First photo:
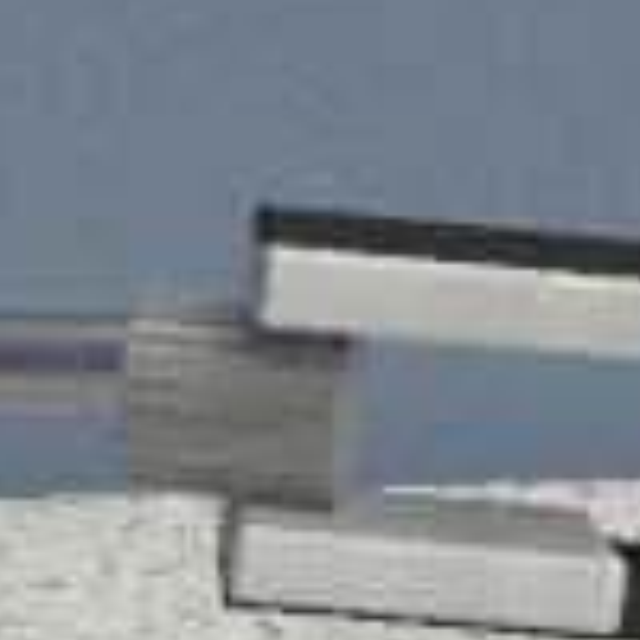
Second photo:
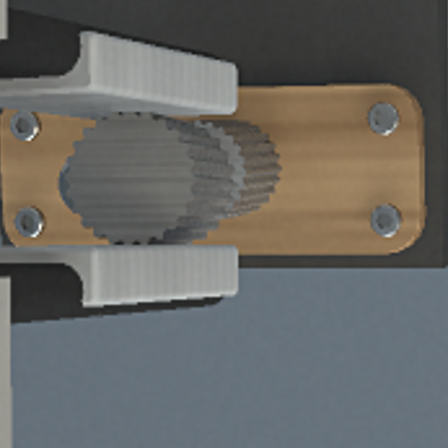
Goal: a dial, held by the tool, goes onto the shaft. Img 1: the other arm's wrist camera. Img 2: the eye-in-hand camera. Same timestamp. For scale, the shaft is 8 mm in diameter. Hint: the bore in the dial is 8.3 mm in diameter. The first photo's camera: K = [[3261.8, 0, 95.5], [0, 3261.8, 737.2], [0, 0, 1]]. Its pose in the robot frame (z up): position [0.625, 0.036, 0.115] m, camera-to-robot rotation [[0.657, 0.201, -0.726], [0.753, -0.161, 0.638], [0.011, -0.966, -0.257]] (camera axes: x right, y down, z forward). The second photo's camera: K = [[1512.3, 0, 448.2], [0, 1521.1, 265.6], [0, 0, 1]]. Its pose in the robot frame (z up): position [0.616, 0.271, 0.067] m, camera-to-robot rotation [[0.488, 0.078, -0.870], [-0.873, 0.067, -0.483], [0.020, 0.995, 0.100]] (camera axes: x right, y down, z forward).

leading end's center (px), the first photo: [137, 388]
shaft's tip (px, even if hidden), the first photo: [143, 363]
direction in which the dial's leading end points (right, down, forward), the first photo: [-0.97, -0.14, 0.18]
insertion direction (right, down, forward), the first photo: [-0.99, -0.04, 0.13]
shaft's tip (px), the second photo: [84, 184]
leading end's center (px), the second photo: [175, 183]
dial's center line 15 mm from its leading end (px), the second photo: [135, 179]
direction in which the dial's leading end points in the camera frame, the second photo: [0.13, -0.02, 0.99]
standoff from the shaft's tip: 1 mm
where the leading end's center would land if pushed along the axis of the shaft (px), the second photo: [179, 183]
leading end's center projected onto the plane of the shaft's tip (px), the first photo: [124, 388]
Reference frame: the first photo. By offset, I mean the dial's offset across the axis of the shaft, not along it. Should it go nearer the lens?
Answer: No
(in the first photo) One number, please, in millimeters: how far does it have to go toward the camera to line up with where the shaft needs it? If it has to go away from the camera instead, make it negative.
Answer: -13 mm
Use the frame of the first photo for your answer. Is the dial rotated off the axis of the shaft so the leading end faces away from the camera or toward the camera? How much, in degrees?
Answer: away, 4°
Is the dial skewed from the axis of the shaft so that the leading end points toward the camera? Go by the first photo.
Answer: no
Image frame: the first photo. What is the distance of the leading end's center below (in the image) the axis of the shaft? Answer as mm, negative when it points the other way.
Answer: +2
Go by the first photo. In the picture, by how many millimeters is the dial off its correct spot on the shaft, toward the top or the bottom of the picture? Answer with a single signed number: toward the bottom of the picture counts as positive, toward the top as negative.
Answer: +2 mm
